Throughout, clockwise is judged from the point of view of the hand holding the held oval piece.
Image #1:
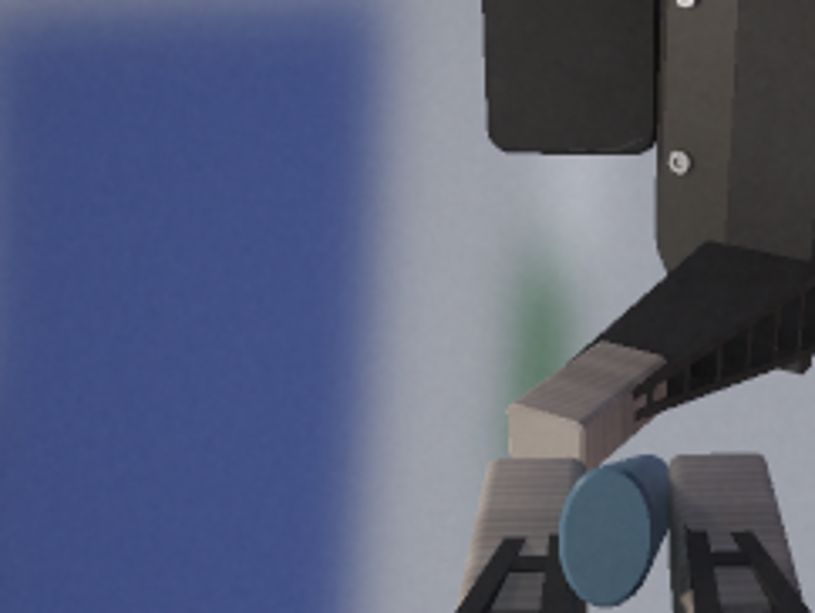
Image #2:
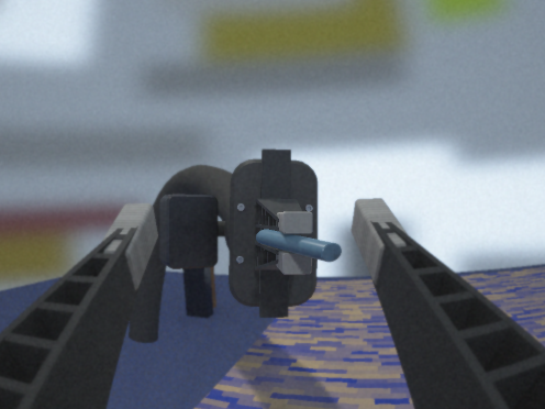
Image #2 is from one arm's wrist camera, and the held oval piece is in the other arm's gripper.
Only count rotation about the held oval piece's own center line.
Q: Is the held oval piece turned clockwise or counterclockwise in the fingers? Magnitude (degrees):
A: Clockwise, 4.8°
